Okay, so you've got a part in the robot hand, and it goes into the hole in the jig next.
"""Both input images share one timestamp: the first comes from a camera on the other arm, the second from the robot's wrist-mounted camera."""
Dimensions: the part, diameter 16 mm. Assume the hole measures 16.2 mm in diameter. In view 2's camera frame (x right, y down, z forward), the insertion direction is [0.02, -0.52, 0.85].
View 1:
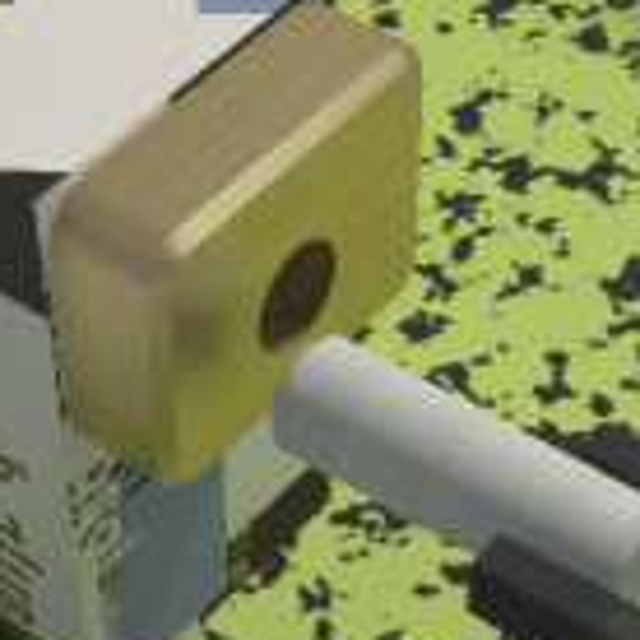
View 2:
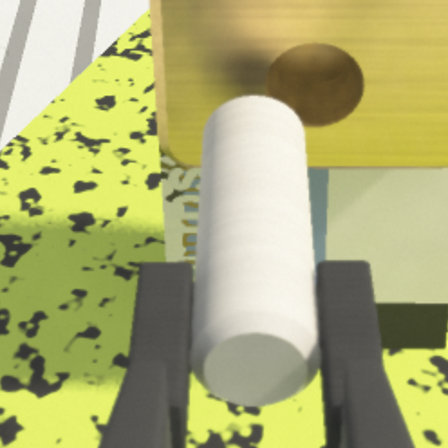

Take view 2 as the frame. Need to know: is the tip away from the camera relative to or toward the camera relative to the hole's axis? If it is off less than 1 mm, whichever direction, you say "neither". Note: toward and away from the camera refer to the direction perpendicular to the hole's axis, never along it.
Away

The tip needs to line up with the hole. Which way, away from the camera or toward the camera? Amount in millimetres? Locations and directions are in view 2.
Toward, 3 mm

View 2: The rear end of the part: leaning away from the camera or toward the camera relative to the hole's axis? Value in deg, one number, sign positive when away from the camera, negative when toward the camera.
0

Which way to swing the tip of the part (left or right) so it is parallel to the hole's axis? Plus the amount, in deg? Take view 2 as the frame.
Right, 1°
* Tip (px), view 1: x=300, y=387
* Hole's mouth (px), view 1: x=297, y=296
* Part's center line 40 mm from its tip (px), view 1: x=565, y=530
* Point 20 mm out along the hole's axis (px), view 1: x=422, y=364
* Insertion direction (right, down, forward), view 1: [-0.78, -0.50, 0.38]
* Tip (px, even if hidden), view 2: x=253, y=132
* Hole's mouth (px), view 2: x=314, y=86
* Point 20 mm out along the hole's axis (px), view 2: x=318, y=157
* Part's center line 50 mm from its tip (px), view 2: x=255, y=365
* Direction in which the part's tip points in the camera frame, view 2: [0.00, -0.52, 0.85]
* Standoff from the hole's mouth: 8 mm
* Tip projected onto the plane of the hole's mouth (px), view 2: x=254, y=104
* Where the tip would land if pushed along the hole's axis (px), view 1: x=249, y=359
